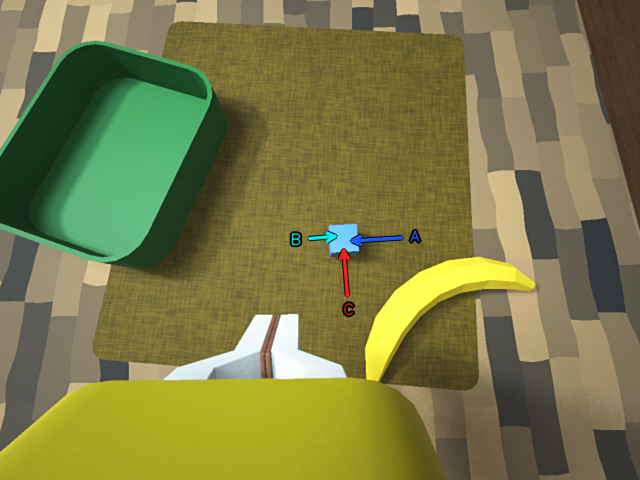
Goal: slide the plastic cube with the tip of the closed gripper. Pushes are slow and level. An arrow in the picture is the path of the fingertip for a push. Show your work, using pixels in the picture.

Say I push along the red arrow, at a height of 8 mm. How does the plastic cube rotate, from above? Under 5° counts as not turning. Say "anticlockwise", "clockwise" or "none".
Center of mass: [342, 241]
Path: [347, 295] to [343, 250]
The line of the push goes through the center of mass.
That leaves almost no lever to turn it.
Answer: none
